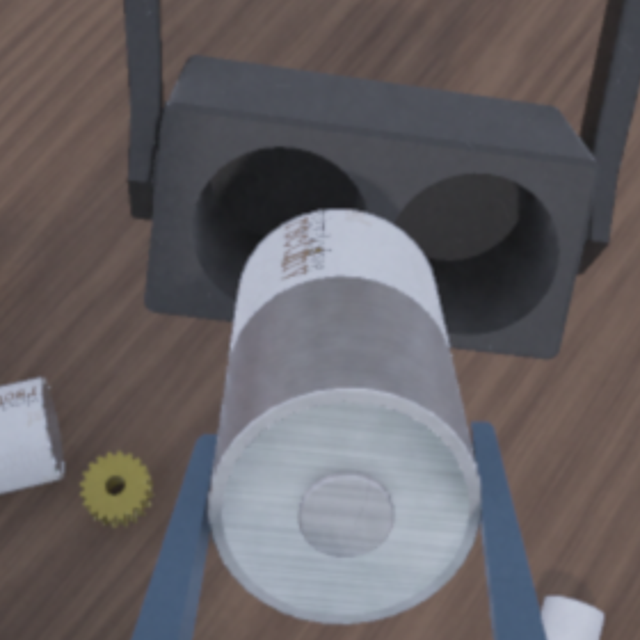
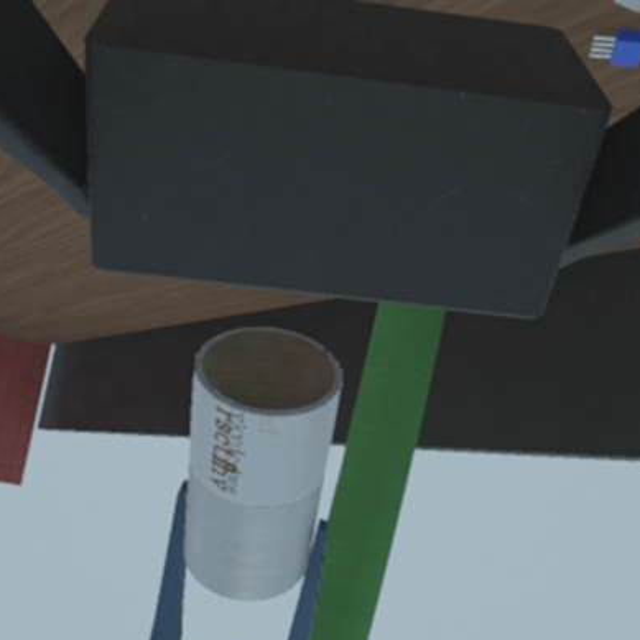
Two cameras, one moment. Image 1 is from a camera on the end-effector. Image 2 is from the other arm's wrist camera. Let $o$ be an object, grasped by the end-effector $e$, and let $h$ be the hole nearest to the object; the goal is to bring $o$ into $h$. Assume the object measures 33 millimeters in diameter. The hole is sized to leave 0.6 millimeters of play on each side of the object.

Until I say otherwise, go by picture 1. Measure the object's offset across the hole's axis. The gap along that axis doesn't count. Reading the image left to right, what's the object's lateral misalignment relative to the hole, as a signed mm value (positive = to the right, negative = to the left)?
+10.2 mm

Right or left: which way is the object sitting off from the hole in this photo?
right
